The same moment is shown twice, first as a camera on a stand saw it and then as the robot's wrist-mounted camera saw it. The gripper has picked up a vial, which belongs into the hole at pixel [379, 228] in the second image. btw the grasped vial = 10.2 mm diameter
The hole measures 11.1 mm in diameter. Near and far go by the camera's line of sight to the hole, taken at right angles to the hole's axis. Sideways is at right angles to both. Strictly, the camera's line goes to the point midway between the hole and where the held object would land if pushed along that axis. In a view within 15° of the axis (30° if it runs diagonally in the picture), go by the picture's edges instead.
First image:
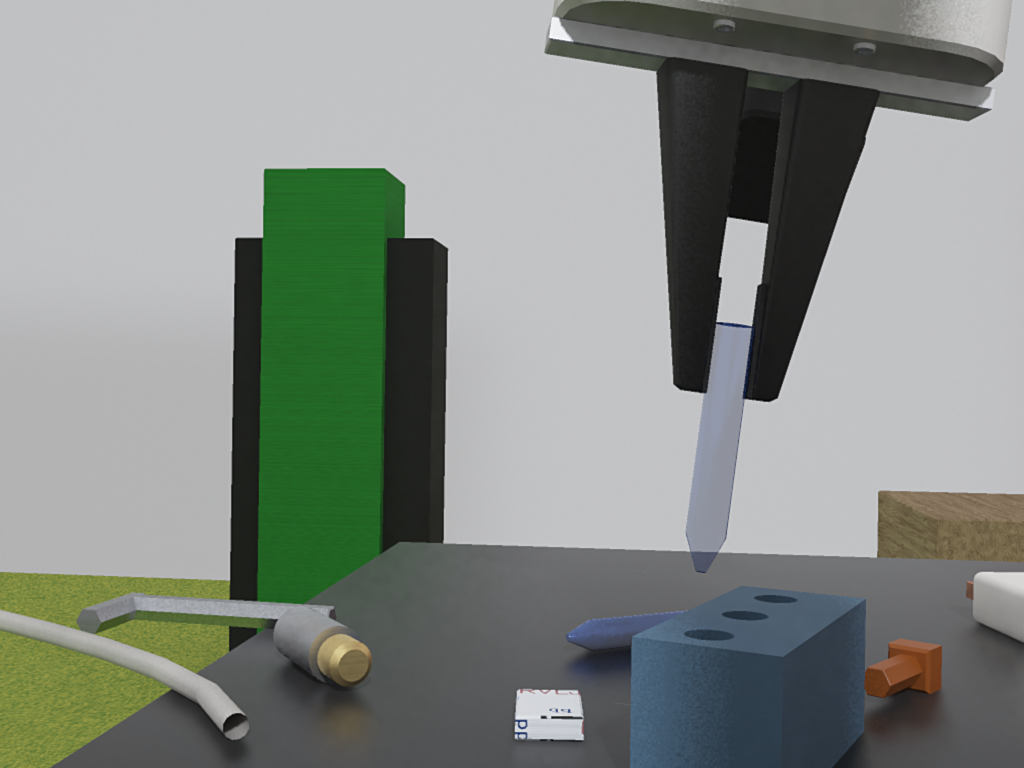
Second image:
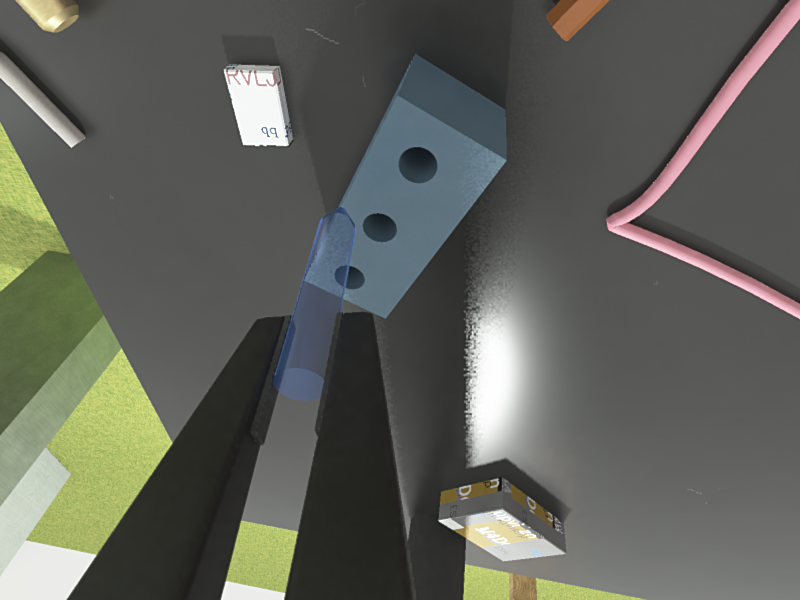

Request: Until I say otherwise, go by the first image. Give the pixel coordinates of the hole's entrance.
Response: [745, 615]
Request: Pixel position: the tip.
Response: [700, 571]
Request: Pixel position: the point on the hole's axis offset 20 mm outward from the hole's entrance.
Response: [746, 532]
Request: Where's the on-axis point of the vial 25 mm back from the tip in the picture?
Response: [714, 473]
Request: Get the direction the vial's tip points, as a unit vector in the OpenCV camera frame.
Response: [-0.14, 0.99, -0.02]
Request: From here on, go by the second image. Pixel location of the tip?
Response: [341, 210]
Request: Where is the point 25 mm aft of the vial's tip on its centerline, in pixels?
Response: [328, 263]
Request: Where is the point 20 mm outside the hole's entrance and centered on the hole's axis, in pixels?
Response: [367, 268]
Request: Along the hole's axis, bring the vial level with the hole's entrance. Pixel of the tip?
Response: [348, 195]
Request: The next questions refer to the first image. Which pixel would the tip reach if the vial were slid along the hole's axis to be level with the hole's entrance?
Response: [700, 605]
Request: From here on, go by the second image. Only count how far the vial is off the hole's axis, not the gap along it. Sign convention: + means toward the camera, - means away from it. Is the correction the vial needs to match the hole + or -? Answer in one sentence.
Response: The correction is -.
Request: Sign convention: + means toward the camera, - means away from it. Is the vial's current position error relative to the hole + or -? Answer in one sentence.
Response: The error is +.
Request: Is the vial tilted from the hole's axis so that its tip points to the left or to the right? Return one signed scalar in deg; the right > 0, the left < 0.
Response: -6
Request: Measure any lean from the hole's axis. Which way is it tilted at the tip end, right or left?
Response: left
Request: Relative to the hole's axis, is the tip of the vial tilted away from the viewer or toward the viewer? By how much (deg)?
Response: 4 degrees away
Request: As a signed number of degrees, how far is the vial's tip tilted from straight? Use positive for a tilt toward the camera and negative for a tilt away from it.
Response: -4°
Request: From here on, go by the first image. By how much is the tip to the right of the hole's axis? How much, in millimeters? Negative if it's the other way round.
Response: -10.9
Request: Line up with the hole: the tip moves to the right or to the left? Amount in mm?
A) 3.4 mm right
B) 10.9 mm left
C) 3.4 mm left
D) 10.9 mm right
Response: D
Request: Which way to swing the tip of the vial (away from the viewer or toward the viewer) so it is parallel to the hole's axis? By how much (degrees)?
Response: 2 degrees away
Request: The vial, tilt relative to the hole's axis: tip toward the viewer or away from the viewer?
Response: Toward
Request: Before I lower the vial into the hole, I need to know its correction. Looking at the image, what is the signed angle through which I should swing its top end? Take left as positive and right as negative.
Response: 7°
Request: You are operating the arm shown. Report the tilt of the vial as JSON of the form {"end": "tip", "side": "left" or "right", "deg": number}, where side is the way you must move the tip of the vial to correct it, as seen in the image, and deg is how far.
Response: {"end": "tip", "side": "right", "deg": 7}
